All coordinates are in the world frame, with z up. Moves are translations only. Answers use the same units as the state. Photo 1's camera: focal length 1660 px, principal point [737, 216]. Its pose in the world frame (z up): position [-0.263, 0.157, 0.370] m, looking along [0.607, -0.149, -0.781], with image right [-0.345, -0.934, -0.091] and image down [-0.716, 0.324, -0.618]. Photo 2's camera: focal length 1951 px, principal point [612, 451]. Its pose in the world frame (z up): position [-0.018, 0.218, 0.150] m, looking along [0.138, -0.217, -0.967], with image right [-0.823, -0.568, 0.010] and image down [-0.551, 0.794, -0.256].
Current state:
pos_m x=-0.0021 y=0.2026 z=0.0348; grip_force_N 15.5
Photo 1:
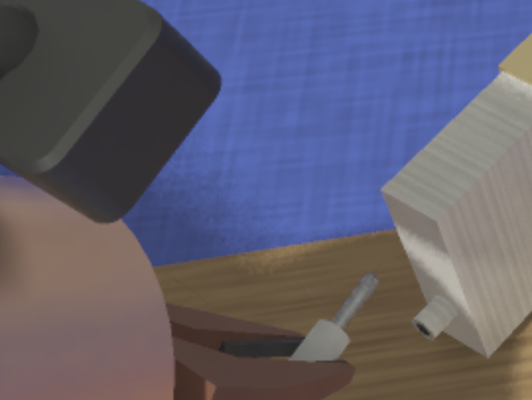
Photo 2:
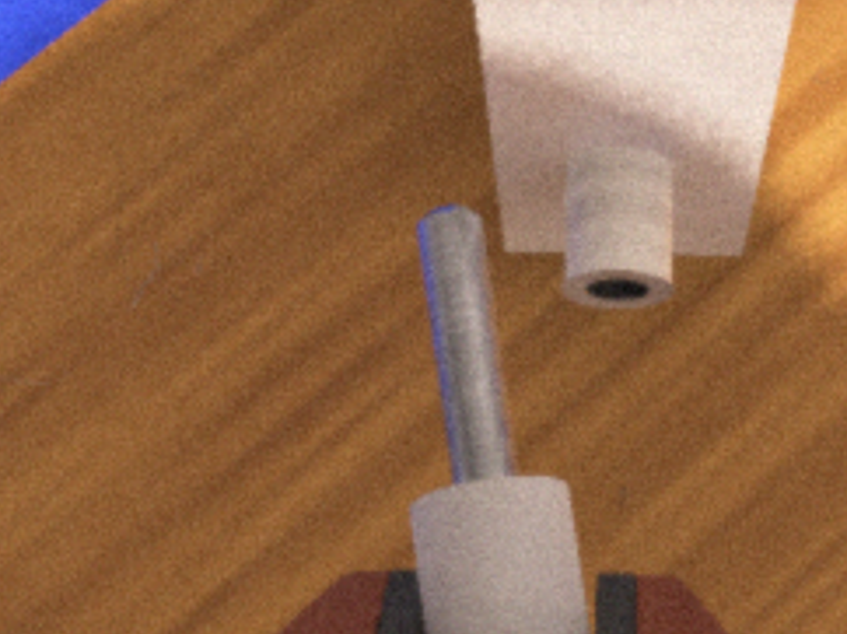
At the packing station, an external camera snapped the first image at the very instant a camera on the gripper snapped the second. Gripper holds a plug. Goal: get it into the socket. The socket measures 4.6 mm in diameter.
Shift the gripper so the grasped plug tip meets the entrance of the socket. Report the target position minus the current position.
x=-0.0080 y=-0.0070 z=-0.0168

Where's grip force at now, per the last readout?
15.5 N

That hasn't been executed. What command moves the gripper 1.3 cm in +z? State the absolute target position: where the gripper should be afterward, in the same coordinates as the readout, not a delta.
x=-0.0021 y=0.2026 z=0.0478
